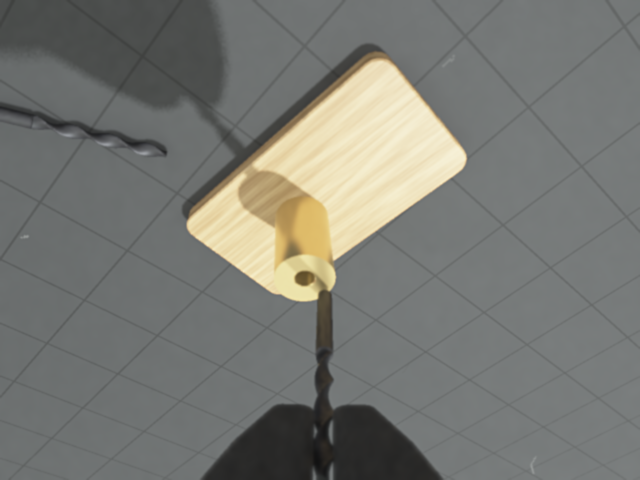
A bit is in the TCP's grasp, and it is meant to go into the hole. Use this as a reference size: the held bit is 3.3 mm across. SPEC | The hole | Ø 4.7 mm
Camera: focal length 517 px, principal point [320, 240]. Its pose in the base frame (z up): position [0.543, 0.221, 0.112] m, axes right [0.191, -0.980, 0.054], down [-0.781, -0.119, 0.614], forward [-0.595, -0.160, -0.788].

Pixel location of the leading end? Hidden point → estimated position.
[324, 295]
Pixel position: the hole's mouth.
[304, 278]
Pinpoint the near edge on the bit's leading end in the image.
[324, 288]
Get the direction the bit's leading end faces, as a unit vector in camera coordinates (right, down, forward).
[0.01, -0.35, 0.94]
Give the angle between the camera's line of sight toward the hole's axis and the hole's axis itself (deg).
42.2
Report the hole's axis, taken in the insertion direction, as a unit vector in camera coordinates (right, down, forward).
[-0.05, -0.61, 0.79]
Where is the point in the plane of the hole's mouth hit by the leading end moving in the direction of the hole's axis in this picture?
[324, 291]
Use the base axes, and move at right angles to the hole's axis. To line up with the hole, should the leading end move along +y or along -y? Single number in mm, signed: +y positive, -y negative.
5.0
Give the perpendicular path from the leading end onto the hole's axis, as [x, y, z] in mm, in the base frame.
[3.0, 5.0, 0.0]
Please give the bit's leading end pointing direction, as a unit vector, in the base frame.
[-0.28, -0.12, -0.95]
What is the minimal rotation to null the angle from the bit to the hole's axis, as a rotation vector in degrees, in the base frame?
[7, -16, 0]
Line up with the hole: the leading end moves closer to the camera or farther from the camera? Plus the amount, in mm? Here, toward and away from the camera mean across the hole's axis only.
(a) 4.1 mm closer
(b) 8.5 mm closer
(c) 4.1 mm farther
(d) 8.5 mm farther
a
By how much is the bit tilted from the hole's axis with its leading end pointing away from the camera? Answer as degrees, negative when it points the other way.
17.6
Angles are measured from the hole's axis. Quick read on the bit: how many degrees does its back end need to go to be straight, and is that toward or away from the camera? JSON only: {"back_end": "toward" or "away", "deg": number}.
{"back_end": "away", "deg": 17.6}
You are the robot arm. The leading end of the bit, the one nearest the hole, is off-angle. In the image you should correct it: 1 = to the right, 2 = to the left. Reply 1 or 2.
2
